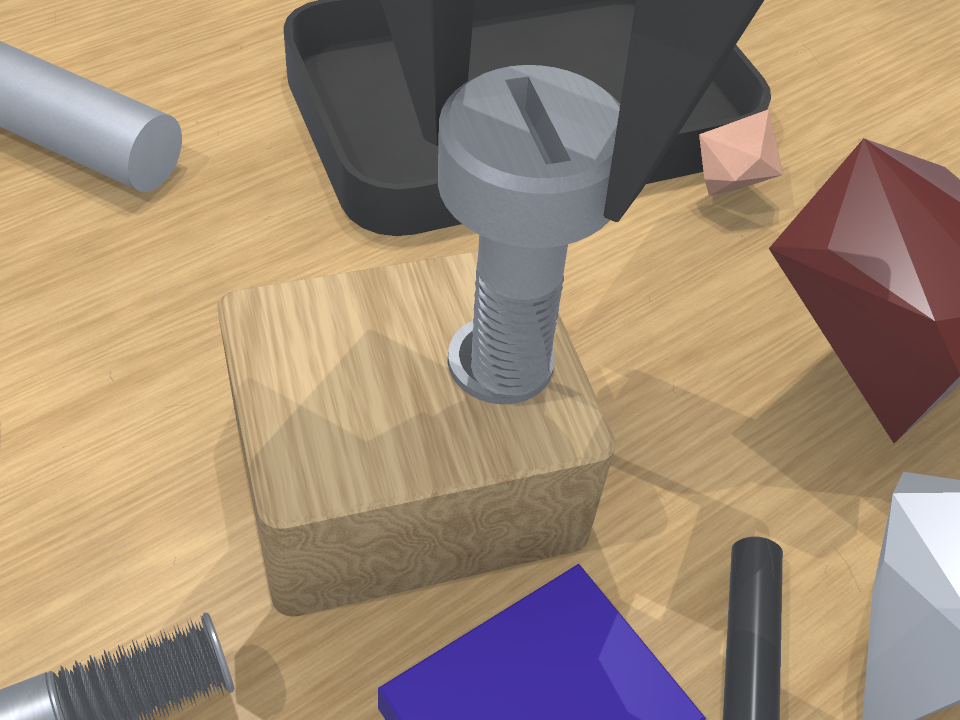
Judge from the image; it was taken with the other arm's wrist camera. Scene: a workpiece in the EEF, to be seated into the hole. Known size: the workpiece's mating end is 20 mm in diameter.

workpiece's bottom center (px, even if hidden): (509, 367)
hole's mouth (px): (501, 355)
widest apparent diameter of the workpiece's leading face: 73 px
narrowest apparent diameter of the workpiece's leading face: 57 px
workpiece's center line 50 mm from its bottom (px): (525, 221)
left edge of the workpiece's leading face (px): (473, 362)
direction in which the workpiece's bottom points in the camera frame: [-0.05, 0.62, 0.78]
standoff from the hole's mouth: 1.3 mm
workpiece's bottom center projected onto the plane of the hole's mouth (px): (509, 370)
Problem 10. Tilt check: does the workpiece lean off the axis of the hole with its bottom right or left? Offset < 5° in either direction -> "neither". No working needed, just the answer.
neither
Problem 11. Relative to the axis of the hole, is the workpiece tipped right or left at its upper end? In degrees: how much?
left, 1°
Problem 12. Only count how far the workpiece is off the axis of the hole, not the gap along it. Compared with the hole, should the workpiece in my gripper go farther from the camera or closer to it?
It should go farther from the camera.
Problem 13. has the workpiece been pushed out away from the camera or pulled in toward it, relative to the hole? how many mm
pulled in toward the camera, 4.4 mm
